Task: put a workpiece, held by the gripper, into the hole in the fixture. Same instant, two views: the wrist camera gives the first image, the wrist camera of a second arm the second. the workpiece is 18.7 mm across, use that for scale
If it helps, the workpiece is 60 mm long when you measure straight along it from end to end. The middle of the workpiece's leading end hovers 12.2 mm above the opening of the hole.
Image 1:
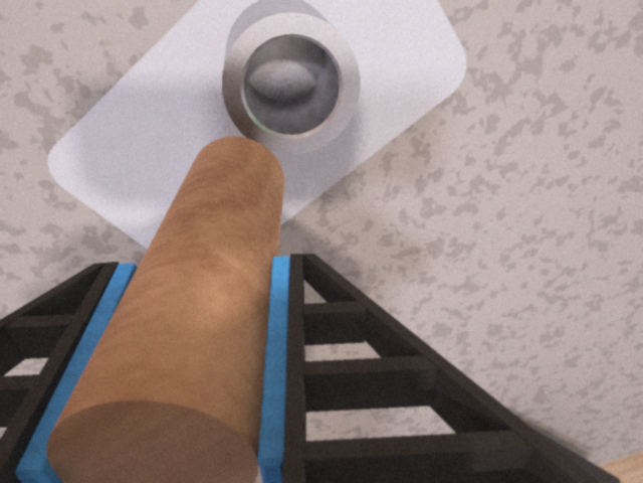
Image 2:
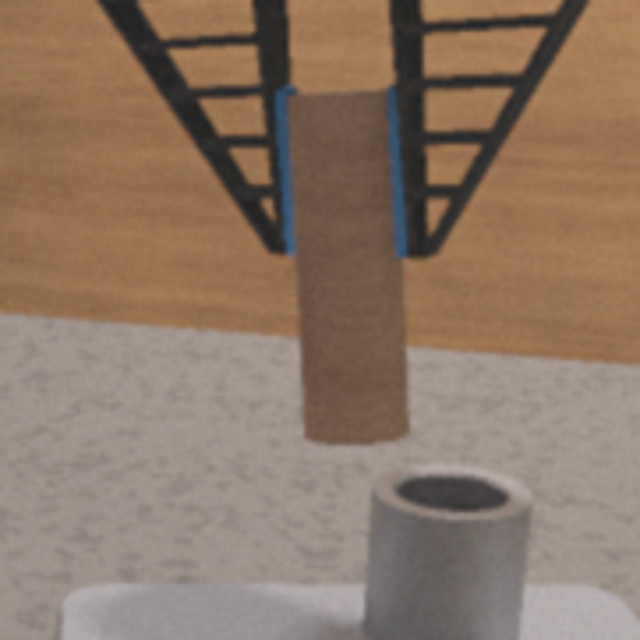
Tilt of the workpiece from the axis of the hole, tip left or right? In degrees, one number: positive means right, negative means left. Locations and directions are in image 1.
+6.7
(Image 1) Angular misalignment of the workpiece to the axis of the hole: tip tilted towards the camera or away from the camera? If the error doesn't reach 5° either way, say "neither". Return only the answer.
neither
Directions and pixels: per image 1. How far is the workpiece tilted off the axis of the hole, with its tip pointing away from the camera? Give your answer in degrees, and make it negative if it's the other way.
+1.4
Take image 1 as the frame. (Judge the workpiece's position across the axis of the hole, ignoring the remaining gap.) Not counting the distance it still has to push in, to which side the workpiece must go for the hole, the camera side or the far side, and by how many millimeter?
To the camera side, 13.6 mm.
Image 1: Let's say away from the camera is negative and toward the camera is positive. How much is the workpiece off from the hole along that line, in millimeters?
-13.6 mm
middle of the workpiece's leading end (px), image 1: (238, 181)
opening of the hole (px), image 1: (292, 89)
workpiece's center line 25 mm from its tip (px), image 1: (217, 251)
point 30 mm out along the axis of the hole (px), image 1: (310, 144)
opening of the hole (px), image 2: (451, 491)
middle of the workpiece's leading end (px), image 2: (356, 433)
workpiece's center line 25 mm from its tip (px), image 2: (350, 293)
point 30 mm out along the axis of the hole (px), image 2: (464, 332)
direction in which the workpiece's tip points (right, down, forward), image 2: [0.06, 0.98, 0.21]
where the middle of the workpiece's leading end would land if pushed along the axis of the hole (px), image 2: (352, 497)
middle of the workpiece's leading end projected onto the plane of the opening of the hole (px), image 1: (238, 156)
